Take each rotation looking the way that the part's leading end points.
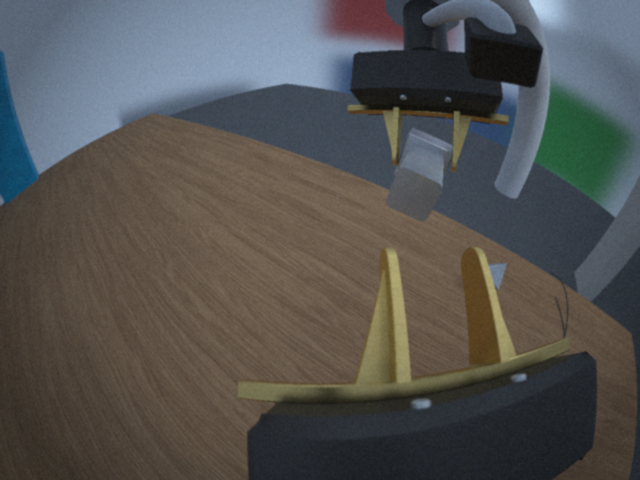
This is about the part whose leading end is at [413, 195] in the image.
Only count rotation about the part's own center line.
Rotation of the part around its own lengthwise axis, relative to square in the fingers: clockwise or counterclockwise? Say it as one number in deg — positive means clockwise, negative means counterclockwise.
-19
